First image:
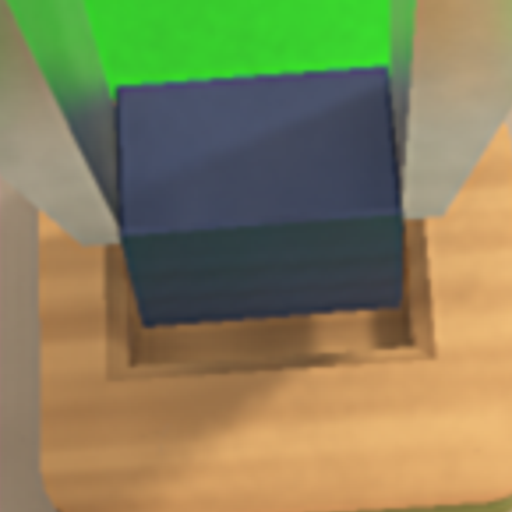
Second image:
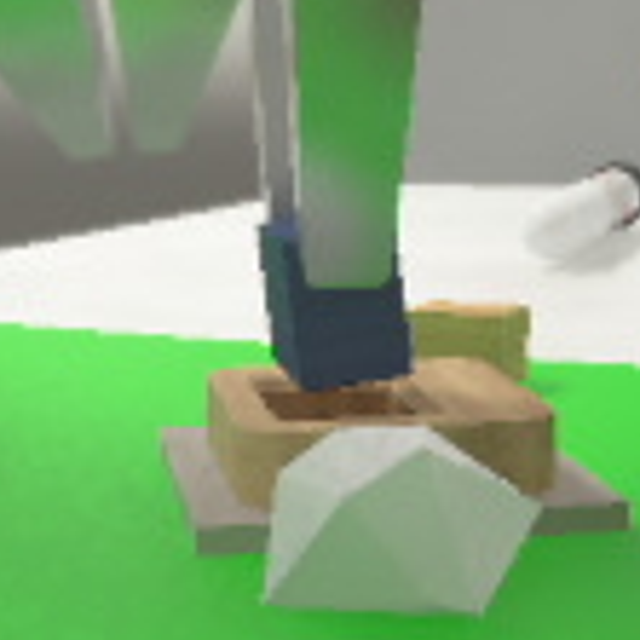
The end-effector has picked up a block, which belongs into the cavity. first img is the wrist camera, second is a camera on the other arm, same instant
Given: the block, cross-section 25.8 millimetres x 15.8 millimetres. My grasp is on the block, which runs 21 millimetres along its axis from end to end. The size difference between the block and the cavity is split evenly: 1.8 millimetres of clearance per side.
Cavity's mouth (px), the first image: x=265, y=261
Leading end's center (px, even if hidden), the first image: x=267, y=249
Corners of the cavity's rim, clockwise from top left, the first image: x=121, y=183, x=401, y=164, x=415, y=341, x=126, y=361
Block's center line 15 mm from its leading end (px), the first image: x=259, y=179
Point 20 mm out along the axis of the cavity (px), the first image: x=254, y=190
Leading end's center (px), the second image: x=341, y=370
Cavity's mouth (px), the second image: x=341, y=395
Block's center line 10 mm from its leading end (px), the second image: x=332, y=301
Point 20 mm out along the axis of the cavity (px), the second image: x=340, y=256
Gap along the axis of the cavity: 3.6 mm
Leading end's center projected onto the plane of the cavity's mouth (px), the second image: x=341, y=394
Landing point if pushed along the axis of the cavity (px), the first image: x=269, y=261

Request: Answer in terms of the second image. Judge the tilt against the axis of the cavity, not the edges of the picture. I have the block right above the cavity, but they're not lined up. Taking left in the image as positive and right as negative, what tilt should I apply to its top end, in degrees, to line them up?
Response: -7°

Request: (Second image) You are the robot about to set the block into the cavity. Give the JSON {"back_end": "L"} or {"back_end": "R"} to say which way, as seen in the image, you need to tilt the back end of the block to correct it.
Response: {"back_end": "R"}

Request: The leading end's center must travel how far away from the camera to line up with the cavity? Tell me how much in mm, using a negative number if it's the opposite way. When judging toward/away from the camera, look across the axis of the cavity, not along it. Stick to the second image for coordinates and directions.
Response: -0.4

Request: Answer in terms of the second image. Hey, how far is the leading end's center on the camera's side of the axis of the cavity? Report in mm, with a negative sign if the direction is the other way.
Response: -0.4
